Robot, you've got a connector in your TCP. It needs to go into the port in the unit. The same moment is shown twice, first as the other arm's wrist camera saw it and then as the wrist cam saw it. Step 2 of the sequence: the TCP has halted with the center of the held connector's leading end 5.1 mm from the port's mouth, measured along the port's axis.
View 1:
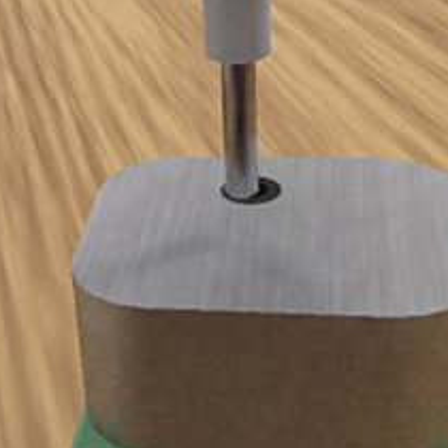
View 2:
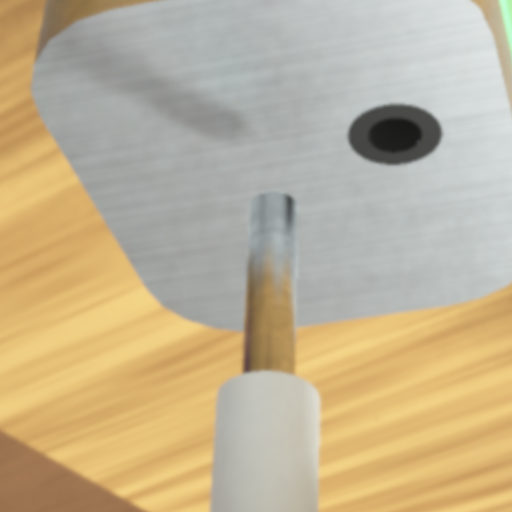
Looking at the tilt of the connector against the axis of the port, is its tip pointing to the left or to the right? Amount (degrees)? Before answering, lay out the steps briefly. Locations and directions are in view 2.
Tip at (273, 200)
20 mm back along its center line: (267, 422)
If it were straight, that would be at (269, 422)
The difference has a component of 2.6 px to the left
At about 13.81 px/mm, that's 2.6 / 13.81 = 0.2 mm
Its back end leans asin(0.2 / 20) = 1° that way, so its tip points to the right
=> 1 degree right
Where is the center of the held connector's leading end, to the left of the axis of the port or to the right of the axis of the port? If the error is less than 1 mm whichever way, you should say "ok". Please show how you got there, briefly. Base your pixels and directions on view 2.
Tip at (273, 200), port at (394, 135)
Gap along the axis ≈ 5.1 mm
Pushed straight in, it lands at (274, 152)
Its miss has a component of 120.6 px to the left
Scale that way ≈ 11.81 px/mm
Offset = 120.6 / 11.81 = 10.2 mm
=> left
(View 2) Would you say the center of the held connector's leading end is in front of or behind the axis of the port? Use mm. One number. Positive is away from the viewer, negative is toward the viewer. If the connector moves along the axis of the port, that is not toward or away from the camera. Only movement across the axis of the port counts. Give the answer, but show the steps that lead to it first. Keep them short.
View 2: tip at (273, 200), port at (394, 135)
View 1: tip at (241, 192), port at (251, 190)
Let g be the gap along the axis, d the offset away from view 2's camera, and s the offset to the right in view 2
s ≈ -10.2 mm
In view 2 it looks 4.8 mm out along the axis: 0.77 g + 0.64 d + 0.04 s = 4.8
In view 1 it looks -1.1 mm across the axis (right is positive): 0.95 d + 0.3 s = -1.1
Solving: g = 5.0 mm, d = 2.1 mm
=> 2.1
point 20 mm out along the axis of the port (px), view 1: (247, 45)
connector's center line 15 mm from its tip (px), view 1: (238, 76)
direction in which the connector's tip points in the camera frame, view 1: [0.08, 0.90, 0.43]
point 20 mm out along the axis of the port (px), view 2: (407, 343)
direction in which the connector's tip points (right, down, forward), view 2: [0.01, -0.71, 0.70]
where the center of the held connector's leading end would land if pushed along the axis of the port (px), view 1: (242, 229)
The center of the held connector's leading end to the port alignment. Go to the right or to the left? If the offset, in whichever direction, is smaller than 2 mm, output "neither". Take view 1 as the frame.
neither
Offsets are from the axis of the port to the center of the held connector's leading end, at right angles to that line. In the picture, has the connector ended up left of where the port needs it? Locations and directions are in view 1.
Yes
